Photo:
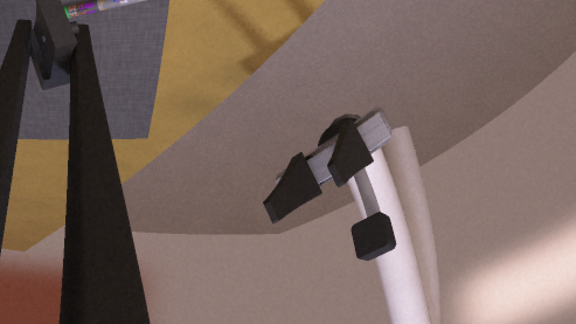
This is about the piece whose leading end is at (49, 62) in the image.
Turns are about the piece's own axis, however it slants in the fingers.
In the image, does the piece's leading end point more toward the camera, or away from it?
Away

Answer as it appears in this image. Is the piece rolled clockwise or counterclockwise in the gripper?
Counterclockwise

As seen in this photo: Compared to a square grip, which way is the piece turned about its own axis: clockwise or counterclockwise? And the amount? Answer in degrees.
22 degrees counterclockwise
